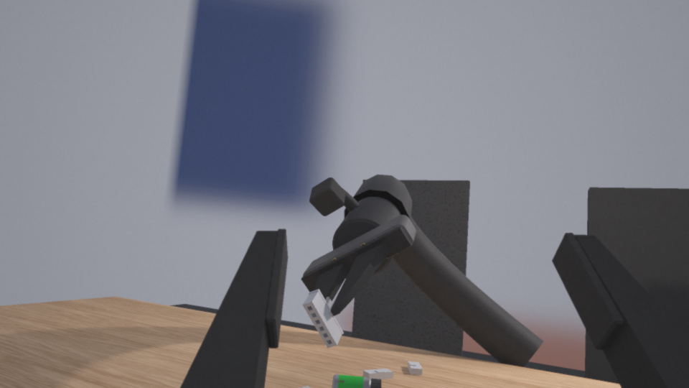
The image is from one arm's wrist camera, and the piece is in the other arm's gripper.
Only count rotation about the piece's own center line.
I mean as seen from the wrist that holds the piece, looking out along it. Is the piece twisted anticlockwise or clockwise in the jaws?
Anticlockwise
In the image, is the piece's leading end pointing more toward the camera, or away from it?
Toward
